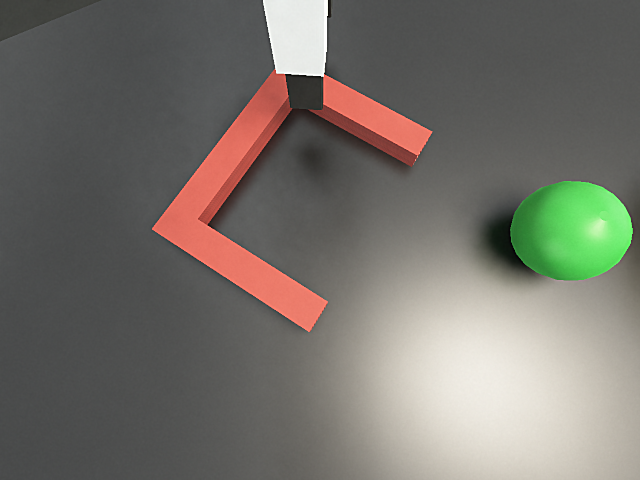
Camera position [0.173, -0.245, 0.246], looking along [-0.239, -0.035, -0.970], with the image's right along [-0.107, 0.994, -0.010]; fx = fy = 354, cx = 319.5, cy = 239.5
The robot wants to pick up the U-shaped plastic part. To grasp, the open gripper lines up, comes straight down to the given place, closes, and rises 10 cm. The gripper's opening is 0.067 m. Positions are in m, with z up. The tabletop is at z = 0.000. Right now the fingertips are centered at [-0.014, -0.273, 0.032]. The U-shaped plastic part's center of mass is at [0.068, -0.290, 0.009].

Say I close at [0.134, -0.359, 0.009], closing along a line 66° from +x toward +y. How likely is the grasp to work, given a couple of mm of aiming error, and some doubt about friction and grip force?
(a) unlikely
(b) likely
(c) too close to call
a
